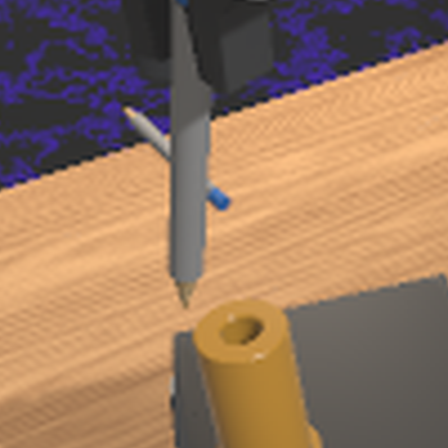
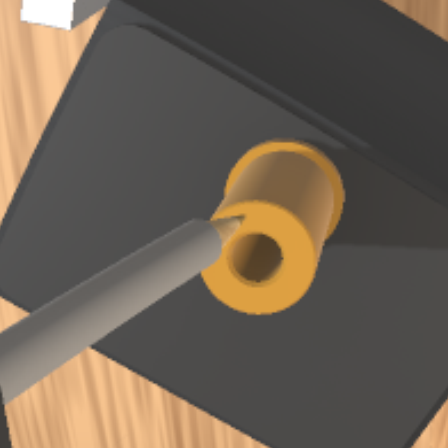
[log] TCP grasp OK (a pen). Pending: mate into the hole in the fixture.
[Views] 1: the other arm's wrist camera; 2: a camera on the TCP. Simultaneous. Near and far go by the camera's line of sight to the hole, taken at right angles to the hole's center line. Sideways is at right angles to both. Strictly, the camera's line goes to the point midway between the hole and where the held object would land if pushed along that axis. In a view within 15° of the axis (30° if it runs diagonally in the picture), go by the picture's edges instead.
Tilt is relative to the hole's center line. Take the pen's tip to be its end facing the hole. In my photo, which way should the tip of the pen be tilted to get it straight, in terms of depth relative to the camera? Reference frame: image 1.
Toward the camera
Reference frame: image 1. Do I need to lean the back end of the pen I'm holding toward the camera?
No.
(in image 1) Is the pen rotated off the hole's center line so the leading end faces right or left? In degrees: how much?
Left, 10°
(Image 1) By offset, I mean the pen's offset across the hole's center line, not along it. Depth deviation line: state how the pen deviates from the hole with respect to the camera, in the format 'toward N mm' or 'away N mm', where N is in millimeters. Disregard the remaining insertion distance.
toward 5.9 mm
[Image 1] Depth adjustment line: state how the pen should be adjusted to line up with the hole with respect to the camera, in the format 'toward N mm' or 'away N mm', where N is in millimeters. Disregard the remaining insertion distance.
away 5.9 mm
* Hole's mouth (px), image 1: (240, 329)
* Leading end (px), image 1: (184, 308)
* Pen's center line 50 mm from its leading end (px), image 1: (189, 159)
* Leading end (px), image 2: (244, 216)
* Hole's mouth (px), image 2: (256, 259)
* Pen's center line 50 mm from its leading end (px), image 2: (64, 327)
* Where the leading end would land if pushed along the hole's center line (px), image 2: (256, 193)
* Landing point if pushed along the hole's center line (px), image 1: (197, 356)
